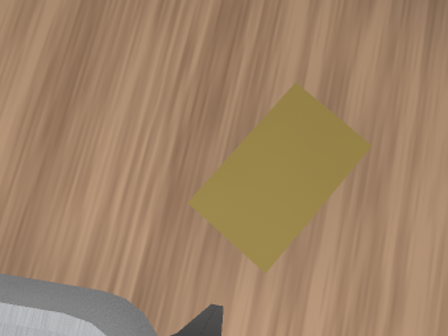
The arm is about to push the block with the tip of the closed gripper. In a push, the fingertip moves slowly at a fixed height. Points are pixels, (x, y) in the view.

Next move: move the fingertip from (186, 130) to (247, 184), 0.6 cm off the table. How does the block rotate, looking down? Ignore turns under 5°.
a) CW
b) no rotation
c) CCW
c
